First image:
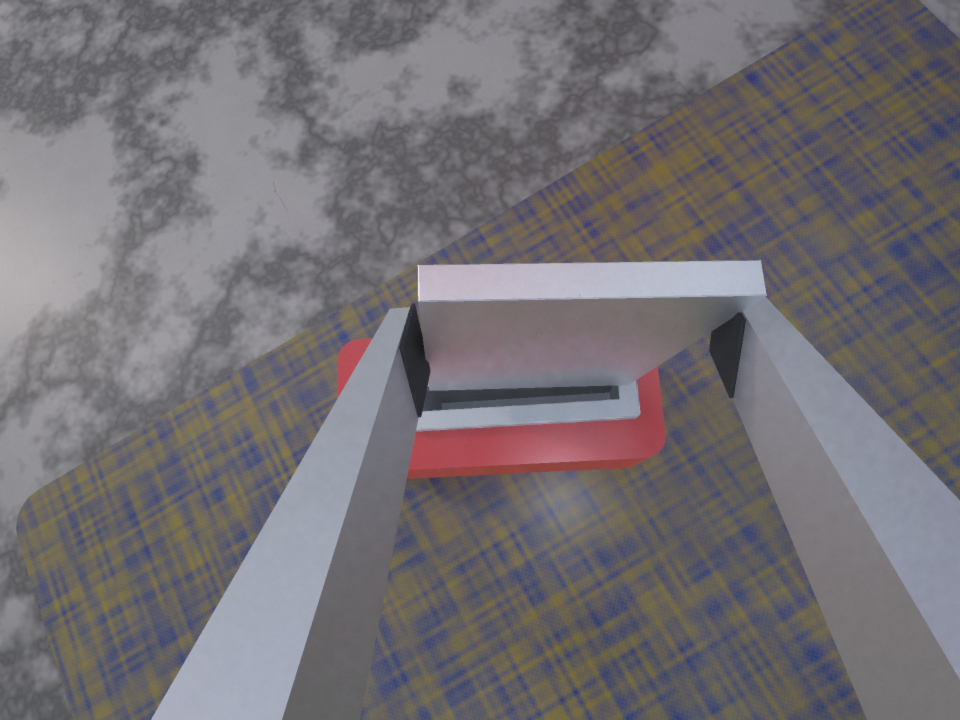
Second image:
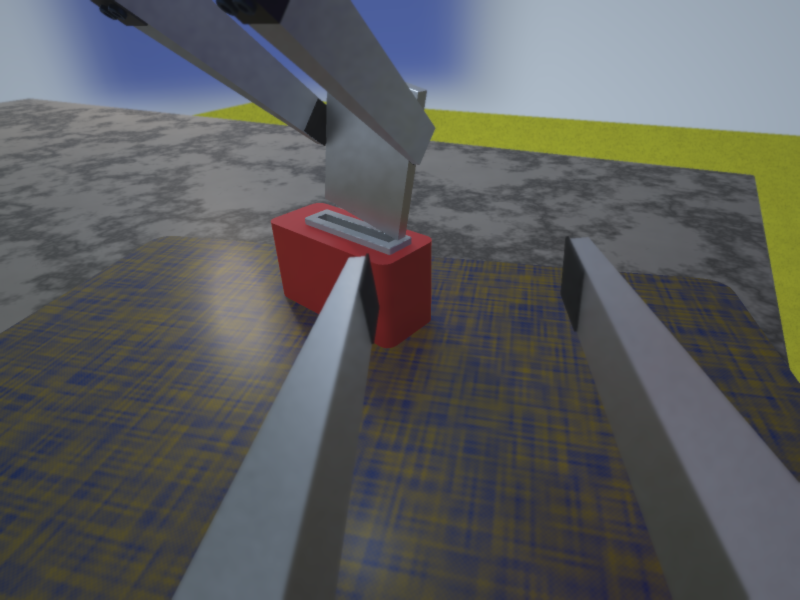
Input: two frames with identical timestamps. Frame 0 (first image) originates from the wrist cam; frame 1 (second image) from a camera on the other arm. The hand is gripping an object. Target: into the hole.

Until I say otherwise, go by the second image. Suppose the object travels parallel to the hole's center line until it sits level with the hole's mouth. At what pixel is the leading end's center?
(364, 226)

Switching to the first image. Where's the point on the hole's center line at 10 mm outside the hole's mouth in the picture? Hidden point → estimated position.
(515, 386)

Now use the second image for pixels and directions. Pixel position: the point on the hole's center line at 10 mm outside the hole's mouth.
(353, 209)

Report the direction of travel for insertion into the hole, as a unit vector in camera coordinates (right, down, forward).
[0.03, 0.85, 0.53]

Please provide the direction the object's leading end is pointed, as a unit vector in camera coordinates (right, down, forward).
[-0.12, 0.76, 0.63]

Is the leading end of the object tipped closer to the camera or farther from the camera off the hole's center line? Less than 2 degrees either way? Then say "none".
Farther

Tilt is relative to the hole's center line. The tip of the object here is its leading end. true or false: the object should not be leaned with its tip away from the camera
true

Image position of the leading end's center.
(363, 217)

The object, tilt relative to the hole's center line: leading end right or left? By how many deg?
7.6 degrees left

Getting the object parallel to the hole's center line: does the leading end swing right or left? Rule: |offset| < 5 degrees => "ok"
Right

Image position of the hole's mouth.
(355, 226)

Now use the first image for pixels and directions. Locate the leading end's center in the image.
(529, 377)

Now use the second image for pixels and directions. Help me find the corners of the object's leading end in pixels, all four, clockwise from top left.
(324, 198), (332, 195), (405, 237), (397, 240)

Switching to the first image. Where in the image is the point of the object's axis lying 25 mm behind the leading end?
(544, 355)

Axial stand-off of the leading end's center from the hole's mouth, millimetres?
5.7 mm

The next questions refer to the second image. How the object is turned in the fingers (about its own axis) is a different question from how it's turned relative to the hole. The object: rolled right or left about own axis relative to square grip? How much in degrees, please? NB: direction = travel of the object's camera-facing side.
0.0 degrees

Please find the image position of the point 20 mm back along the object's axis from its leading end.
(366, 183)

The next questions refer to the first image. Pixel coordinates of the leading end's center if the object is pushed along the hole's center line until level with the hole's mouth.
(530, 381)

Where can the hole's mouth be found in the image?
(517, 392)

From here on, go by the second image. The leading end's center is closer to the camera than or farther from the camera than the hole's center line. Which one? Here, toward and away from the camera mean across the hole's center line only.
Closer

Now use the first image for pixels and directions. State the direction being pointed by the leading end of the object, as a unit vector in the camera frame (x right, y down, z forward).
[-0.06, 0.24, 0.97]

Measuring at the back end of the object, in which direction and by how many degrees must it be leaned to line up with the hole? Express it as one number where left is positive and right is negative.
+11.5°

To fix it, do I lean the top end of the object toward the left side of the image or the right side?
Left side

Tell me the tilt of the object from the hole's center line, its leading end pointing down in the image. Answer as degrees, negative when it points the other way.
+0.2
